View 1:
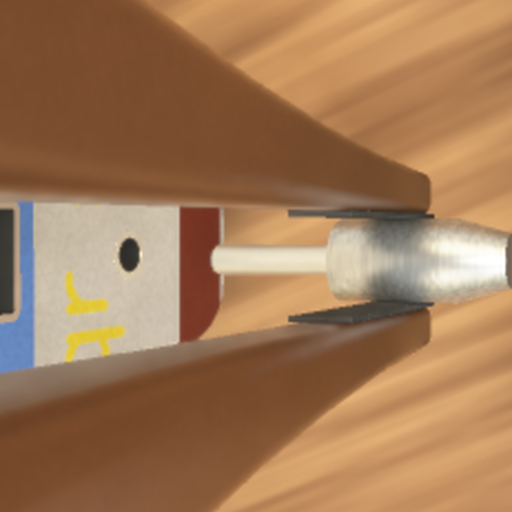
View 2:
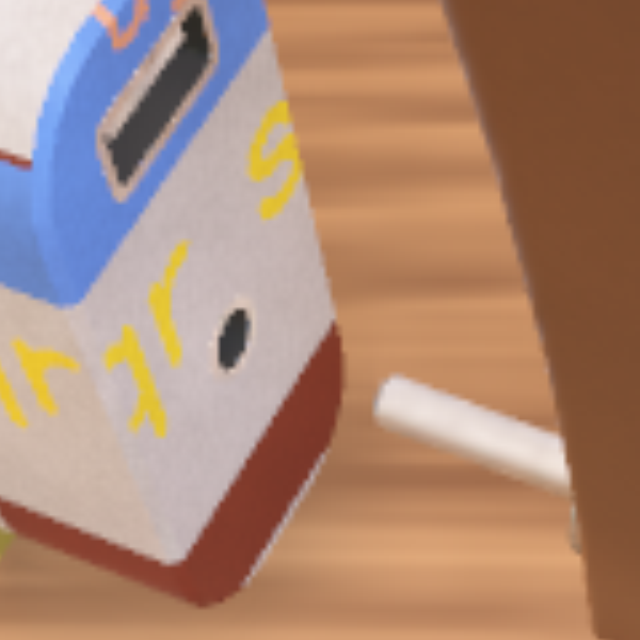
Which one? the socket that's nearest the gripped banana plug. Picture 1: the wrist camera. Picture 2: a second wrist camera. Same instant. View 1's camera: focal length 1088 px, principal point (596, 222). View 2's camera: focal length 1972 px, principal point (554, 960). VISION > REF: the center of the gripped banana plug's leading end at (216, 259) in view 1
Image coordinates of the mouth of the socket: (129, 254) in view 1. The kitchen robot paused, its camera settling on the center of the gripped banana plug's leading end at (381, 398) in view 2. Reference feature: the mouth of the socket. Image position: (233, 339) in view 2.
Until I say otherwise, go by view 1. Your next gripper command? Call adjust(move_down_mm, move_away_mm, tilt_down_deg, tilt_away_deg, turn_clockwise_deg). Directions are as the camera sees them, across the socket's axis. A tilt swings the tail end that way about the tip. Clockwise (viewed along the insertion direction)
adjust(-0.5, 0.2, 0, -1, 0)
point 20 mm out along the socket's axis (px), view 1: (264, 255)
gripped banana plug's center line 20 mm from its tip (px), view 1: (358, 260)
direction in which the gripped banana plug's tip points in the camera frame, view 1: [-0.98, 0.00, 0.18]
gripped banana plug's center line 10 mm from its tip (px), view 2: (501, 443)
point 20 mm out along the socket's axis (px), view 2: (467, 425)
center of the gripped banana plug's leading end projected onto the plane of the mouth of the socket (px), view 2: (229, 342)
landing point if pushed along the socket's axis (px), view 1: (128, 258)
